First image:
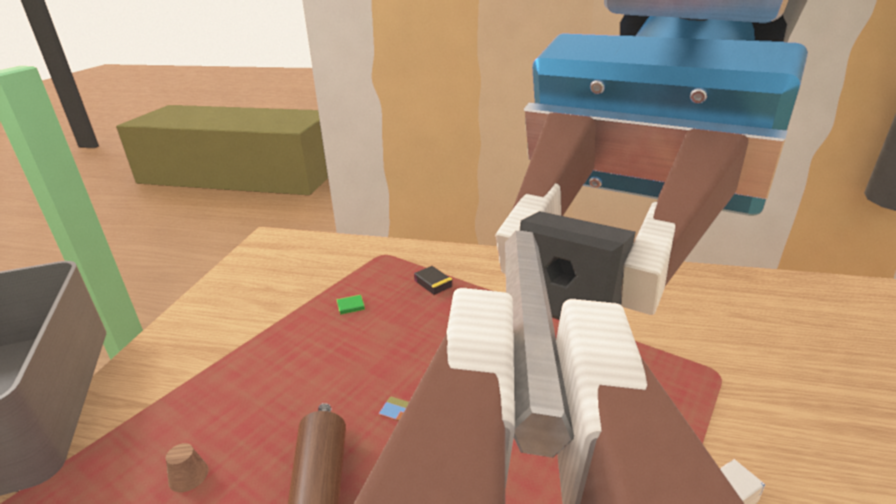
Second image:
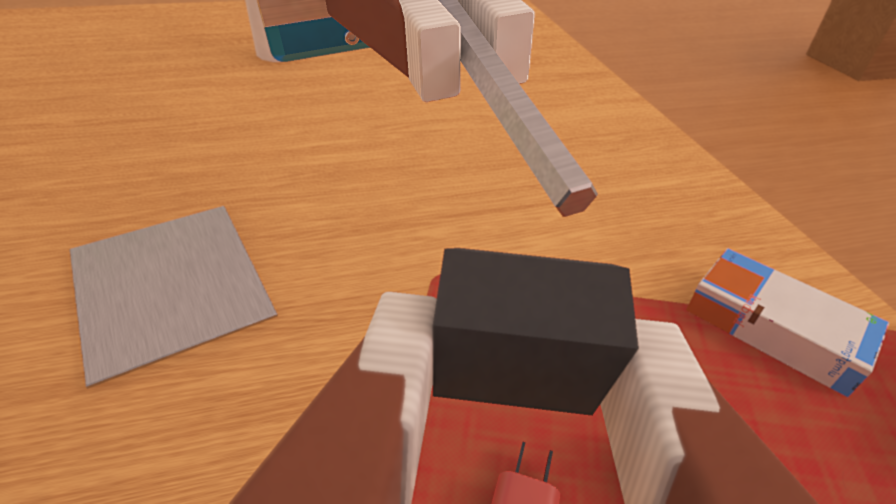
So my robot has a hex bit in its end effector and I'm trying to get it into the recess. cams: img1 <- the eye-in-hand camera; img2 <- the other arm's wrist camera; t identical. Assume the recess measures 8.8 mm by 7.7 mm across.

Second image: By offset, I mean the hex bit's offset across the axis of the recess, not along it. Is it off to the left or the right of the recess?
right
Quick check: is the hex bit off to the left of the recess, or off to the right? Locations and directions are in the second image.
It's off to the right.
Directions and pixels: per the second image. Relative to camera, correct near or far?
Far
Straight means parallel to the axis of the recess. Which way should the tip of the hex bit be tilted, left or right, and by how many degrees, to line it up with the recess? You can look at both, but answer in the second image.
Left, 26 degrees
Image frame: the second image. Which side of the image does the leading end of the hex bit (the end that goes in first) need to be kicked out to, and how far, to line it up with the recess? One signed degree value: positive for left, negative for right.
26°
